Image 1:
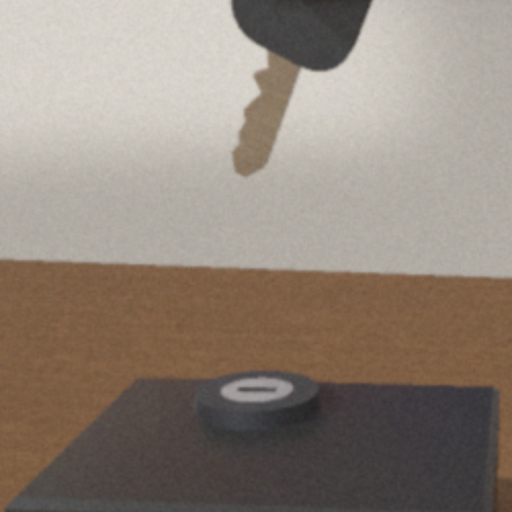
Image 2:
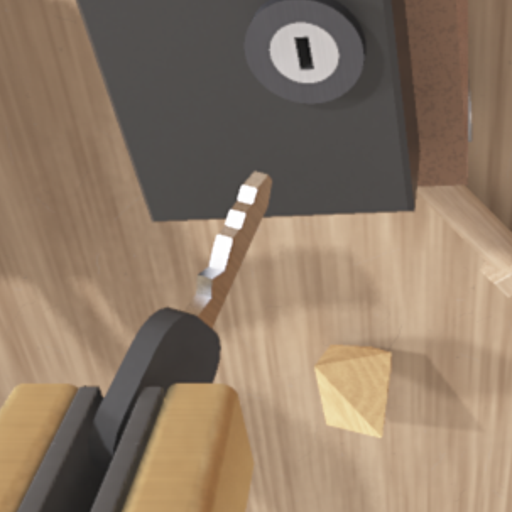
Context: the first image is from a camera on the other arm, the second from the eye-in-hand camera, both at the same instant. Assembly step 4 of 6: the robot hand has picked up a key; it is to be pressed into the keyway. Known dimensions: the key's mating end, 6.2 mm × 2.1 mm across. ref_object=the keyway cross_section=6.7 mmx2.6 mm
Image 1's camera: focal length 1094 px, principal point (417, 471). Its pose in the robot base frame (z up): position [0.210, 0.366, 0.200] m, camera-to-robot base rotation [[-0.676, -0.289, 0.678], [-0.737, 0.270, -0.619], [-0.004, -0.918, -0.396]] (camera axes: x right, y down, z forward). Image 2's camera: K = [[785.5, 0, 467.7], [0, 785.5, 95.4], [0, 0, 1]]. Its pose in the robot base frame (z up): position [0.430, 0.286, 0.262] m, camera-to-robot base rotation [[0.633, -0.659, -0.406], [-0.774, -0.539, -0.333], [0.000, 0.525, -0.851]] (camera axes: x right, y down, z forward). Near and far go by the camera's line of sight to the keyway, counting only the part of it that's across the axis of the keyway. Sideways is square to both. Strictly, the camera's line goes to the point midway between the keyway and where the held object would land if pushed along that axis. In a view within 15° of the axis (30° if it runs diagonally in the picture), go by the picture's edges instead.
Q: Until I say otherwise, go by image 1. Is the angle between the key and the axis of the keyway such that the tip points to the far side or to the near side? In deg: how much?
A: 25° to the far side
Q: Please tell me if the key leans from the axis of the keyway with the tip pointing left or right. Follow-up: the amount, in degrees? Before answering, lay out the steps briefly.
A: Tip at (242, 172)
20 mm back along its center line: (280, 59)
If it were straight, that would be at (233, 37)
The difference has a component of 45.1 px right
At about 6.74 px/mm, that's 45.1 / 6.74 = 6.7 mm
Its rear end leans asin(6.7 / 20) = 20° that way, so its tip points left
Answer: 20° left
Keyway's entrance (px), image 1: (257, 389)
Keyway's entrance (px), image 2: (304, 53)
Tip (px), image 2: (263, 176)
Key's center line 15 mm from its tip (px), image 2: (216, 276)
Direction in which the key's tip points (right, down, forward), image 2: [0.28, -0.82, 0.50]
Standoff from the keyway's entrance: 36.3 mm
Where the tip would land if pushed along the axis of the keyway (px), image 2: (308, 52)
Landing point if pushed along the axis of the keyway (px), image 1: (256, 388)
